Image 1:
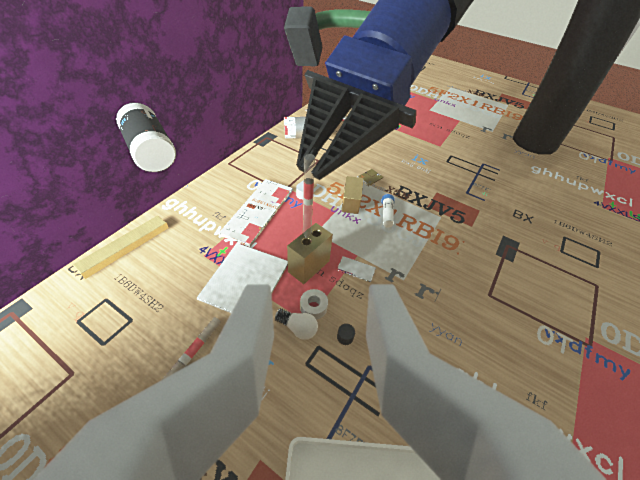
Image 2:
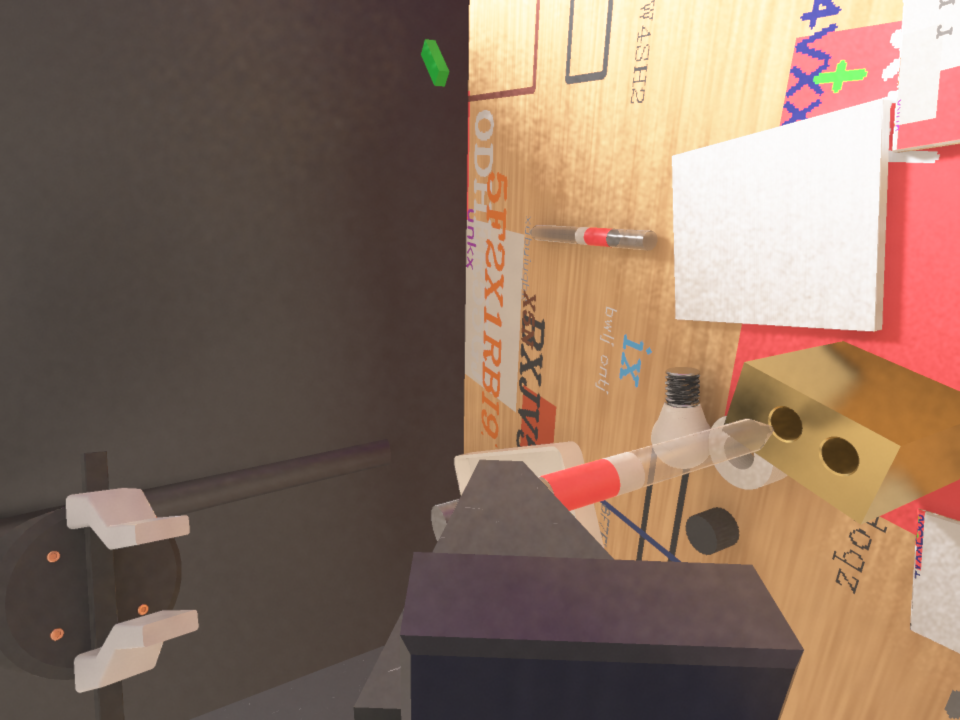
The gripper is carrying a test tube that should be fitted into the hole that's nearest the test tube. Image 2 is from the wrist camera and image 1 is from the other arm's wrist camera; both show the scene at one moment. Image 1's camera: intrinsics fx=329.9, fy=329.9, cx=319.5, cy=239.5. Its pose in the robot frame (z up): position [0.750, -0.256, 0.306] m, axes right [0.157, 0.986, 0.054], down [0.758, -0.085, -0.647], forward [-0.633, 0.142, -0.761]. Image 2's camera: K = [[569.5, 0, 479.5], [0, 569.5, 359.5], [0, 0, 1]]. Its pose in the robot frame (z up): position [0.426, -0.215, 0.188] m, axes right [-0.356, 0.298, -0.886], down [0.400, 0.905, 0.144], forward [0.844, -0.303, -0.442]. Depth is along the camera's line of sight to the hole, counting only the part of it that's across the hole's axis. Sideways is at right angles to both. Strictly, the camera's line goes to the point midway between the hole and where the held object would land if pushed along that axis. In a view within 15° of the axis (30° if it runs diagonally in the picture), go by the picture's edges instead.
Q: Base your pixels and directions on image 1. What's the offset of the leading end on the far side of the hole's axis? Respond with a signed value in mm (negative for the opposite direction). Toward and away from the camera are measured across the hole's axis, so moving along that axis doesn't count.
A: 0.0
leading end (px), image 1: [306, 237]
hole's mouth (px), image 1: [306, 241]
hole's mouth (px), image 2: [784, 424]
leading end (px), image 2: [770, 429]
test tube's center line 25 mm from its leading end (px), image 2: [703, 449]
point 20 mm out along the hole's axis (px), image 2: [734, 439]
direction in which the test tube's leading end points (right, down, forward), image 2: [0.89, -0.14, 0.44]
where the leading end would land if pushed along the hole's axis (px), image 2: [785, 424]
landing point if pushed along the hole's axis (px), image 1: [306, 241]
